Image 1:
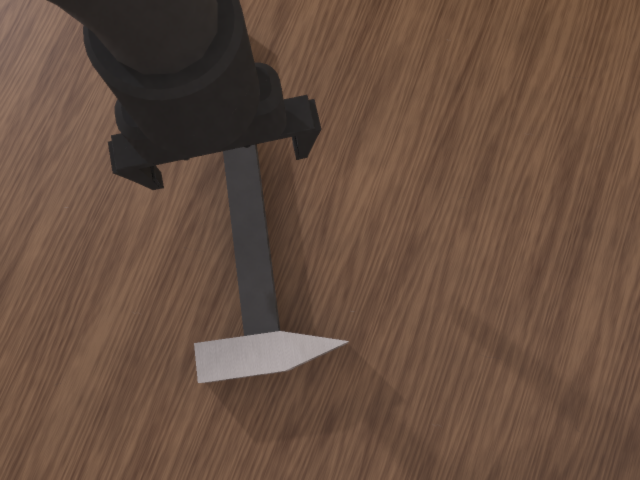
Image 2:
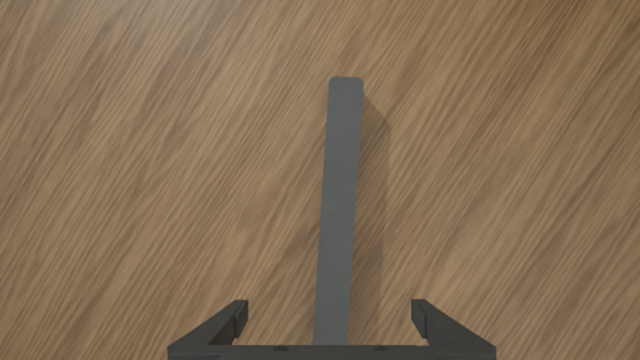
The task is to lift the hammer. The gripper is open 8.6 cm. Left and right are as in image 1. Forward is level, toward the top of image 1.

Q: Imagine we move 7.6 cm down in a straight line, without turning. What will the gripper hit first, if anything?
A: The table
